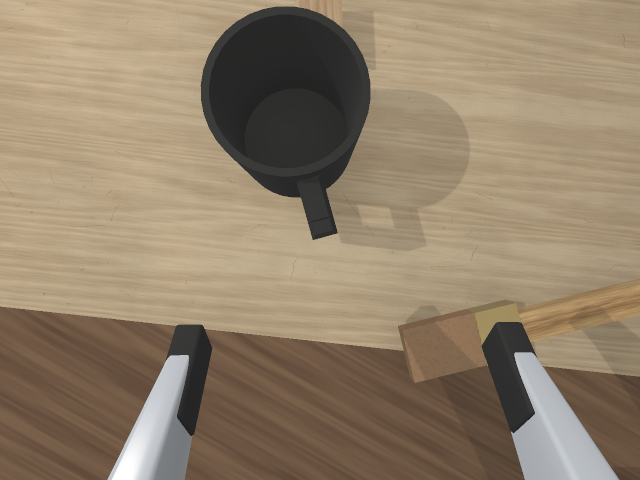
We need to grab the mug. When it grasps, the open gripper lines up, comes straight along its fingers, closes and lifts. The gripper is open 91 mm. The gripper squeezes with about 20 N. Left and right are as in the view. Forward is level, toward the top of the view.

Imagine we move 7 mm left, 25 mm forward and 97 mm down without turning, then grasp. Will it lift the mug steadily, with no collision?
No.
